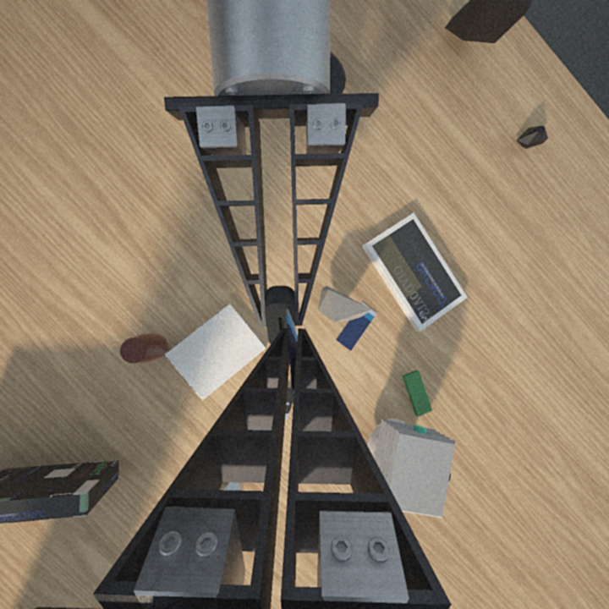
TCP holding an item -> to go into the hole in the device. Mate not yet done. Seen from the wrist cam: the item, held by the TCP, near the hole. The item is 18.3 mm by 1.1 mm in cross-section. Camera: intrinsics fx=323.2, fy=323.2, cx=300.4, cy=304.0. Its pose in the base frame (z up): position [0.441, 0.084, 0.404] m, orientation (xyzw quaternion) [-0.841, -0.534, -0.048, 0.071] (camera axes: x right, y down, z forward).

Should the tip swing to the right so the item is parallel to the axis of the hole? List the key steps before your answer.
Tip at (291, 319)
30 mm back along its center line: (295, 367)
If it were straight, that would be at (291, 367)
The difference has a component of 3.5 px to the right
At about 2.09 px/mm, that's 3.5 / 2.09 = 1.7 mm
Its rear end leans asin(1.7 / 30) = 3° that way, so its tip points to the left
Final answer: Yes

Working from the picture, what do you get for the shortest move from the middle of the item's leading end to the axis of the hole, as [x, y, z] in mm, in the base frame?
[2.7, -6.3, -6.9]

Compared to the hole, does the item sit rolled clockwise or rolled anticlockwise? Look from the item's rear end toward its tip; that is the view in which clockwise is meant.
Anticlockwise

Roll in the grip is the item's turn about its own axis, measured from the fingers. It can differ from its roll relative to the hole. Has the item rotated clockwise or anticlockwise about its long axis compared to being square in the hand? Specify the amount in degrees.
Anticlockwise, 13 degrees

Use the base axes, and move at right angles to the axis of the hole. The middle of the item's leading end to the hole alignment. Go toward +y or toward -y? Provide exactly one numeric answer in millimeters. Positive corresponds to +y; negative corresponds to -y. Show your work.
Move to the right ≈ -5.2 mm, along [0.43, 0.89, 0.11]
Move away from the viewer ≈ 8.3 mm, along [0.61, -0.20, -0.77]
y: -5.2 × 0.89 + 8.3 × -0.2 = -6.3 mm
Final answer: -6.3

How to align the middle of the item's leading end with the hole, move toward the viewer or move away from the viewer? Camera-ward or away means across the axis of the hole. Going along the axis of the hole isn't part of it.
Away

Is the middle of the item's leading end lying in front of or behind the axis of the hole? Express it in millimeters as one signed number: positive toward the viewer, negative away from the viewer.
8.3

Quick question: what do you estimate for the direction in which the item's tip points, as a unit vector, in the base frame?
[-0.68, 0.35, -0.64]

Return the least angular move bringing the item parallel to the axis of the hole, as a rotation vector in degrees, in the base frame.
[2, 0, -2]

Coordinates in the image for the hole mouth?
(281, 329)

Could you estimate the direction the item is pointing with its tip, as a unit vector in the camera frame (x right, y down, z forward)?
[-0.08, -0.72, 0.69]

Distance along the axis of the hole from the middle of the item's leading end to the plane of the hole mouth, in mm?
0.3 mm

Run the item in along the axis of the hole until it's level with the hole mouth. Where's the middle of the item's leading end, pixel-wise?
(291, 319)
